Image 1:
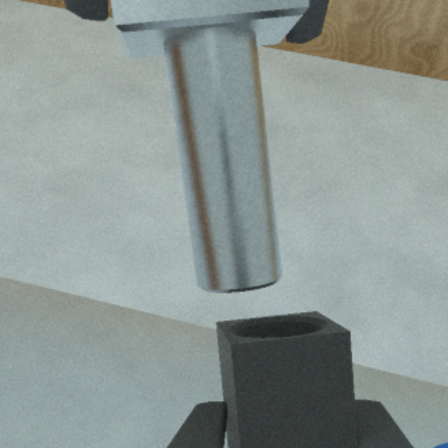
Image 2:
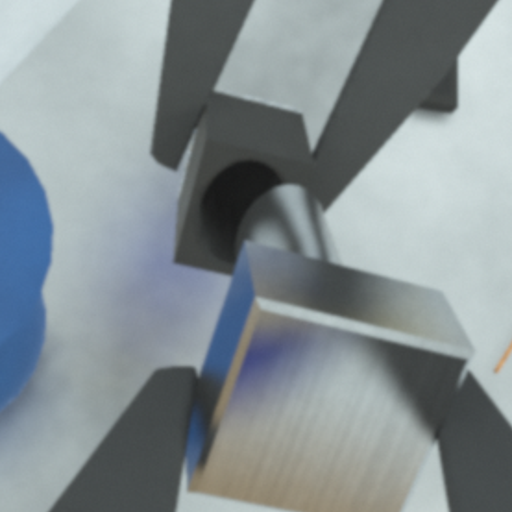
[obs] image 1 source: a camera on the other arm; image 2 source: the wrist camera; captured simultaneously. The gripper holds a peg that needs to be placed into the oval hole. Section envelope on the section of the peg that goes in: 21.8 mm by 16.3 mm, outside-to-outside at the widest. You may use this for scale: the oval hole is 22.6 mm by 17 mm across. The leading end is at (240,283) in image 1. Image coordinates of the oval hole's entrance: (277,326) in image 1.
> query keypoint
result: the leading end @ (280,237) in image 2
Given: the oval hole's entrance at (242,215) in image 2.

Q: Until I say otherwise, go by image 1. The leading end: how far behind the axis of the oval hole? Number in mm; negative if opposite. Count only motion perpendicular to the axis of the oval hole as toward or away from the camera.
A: -2.1

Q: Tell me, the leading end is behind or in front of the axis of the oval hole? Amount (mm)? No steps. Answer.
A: 2.1 mm in front

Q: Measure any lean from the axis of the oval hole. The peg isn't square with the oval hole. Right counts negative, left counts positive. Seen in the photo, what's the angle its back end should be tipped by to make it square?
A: -1.9°

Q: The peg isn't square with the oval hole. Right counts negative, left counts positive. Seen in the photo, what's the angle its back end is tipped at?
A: 1.9°

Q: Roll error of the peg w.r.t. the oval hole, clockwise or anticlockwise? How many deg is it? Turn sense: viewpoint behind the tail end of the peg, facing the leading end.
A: 2.6° clockwise

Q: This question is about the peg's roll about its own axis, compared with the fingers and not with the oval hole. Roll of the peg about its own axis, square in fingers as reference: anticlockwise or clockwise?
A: clockwise

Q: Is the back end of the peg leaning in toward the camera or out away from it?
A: toward

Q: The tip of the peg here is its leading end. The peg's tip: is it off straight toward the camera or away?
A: Away, by 2.5°.
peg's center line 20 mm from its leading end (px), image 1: (226,175)
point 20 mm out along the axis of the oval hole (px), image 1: (269,221)
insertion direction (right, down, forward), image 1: [0.08, 0.98, 0.17]
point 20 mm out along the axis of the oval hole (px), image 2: (245,260)
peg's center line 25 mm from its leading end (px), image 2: (295,296)
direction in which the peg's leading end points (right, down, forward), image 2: [-0.12, -0.40, 0.91]
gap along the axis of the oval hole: 9.1 mm
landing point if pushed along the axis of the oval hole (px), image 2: (277,217)
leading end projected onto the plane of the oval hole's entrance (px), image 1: (244,330)

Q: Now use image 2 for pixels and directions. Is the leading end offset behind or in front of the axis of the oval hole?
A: behind

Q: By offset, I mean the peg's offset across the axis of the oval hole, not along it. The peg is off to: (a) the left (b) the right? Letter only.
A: b

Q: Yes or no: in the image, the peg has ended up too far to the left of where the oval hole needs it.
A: No
